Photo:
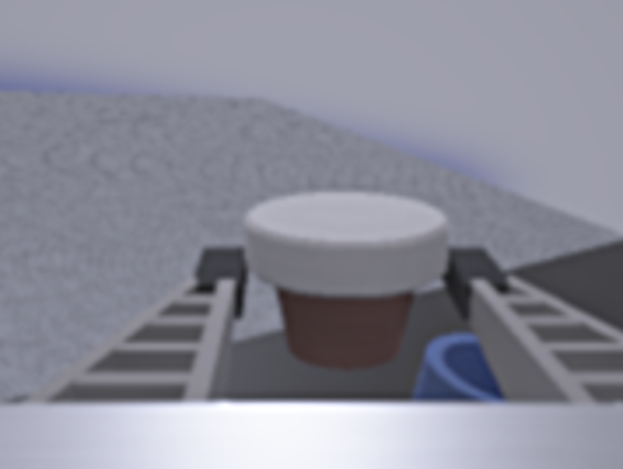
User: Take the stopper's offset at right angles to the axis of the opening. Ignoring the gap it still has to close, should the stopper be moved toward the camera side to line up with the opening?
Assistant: No
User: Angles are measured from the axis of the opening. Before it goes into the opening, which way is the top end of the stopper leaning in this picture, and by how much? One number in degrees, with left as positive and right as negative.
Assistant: 12°
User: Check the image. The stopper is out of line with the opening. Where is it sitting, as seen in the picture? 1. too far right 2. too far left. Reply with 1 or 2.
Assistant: 2
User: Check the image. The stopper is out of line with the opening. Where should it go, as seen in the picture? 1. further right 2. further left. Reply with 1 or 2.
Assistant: 1
